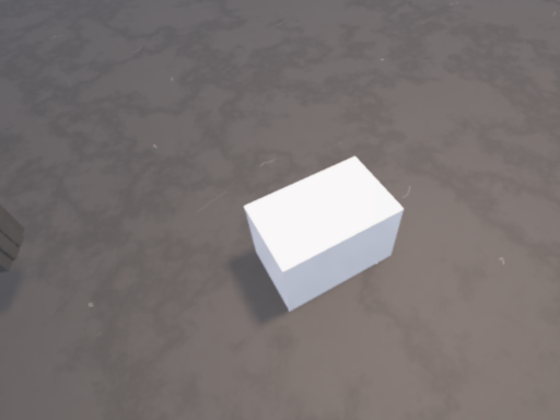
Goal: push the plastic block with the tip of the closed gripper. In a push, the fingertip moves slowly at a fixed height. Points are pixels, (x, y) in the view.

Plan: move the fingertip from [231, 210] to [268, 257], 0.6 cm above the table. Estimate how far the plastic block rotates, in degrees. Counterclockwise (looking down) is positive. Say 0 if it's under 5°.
31
